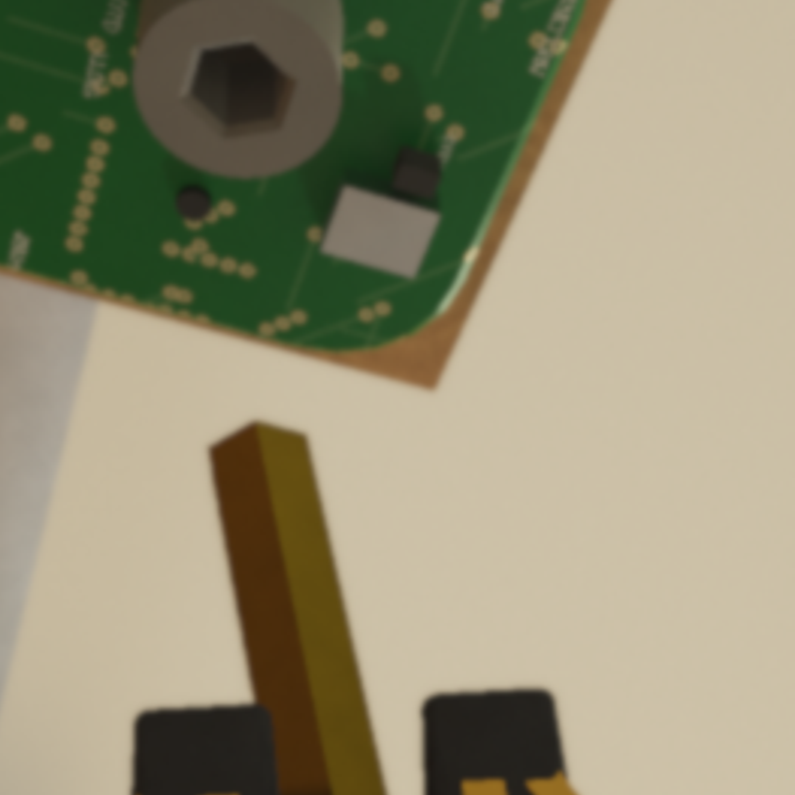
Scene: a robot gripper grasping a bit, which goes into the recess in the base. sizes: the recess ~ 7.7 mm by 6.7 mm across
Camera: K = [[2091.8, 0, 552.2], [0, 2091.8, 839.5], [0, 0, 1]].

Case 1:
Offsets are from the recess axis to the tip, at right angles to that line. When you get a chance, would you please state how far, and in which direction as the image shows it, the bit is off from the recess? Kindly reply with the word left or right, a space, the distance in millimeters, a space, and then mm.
right 2.8 mm
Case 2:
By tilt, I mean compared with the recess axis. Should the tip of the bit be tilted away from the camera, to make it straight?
Yes
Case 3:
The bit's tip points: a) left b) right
a
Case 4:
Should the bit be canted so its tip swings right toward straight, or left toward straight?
Right
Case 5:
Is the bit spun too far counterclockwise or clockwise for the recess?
Counterclockwise
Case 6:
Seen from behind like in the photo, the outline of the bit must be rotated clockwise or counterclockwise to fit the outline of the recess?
clockwise
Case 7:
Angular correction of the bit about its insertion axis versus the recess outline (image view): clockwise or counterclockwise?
clockwise
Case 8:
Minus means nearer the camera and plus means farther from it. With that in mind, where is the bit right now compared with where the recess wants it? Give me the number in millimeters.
+1.6 mm
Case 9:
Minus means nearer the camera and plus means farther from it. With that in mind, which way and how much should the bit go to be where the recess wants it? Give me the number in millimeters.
-1.6 mm
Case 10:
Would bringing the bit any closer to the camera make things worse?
No
